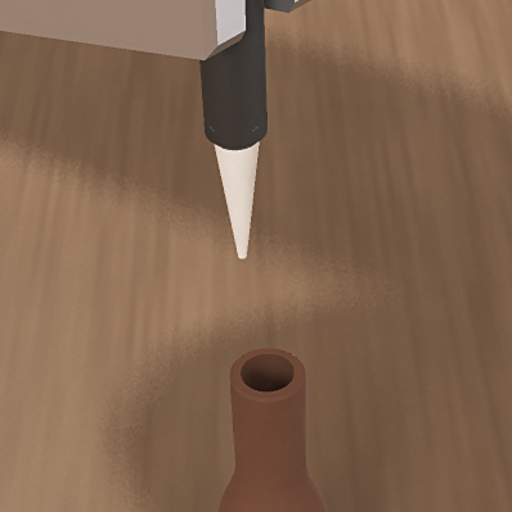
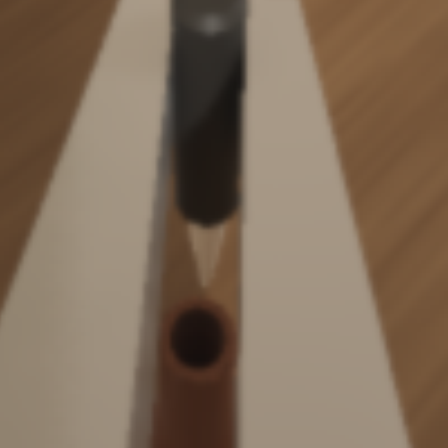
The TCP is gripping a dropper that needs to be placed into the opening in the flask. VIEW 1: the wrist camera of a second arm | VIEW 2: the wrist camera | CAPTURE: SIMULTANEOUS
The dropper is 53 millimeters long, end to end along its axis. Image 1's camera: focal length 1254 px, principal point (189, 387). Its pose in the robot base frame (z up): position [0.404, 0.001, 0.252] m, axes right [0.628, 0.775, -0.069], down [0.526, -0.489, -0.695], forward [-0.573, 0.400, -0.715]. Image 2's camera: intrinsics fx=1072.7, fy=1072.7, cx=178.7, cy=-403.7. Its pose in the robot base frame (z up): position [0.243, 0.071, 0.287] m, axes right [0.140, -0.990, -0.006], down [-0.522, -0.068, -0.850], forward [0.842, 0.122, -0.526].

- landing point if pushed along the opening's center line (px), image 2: (204, 361)
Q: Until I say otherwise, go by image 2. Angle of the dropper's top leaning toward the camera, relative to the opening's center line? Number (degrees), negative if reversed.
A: 0.0
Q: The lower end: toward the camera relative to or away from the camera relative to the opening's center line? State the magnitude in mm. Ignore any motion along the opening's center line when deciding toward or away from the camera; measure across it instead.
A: toward, 2.7 mm
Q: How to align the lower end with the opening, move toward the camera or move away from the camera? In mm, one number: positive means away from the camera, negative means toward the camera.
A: +2.7
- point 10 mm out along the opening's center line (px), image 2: (197, 299)
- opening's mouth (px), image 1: (267, 372)
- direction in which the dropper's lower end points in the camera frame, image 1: [0.07, 0.70, 0.72]
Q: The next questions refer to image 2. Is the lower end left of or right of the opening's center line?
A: right
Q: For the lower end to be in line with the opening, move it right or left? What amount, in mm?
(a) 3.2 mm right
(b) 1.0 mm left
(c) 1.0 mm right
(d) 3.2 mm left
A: b
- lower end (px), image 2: (205, 282)
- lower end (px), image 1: (242, 256)
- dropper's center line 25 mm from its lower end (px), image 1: (233, 85)
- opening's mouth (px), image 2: (197, 338)
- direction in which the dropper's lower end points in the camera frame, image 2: [0.01, 0.85, 0.53]
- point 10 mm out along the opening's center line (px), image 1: (265, 319)
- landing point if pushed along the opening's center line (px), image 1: (248, 367)
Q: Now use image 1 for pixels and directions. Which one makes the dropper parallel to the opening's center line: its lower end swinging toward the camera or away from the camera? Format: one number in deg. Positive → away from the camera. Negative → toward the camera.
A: 0.0
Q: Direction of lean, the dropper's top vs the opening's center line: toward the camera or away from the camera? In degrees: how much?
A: 0.0 degrees
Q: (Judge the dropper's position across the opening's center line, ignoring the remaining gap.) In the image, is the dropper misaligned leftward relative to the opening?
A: Yes
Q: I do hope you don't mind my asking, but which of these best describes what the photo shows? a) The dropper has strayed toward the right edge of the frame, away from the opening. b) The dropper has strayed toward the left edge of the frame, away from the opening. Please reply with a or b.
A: b
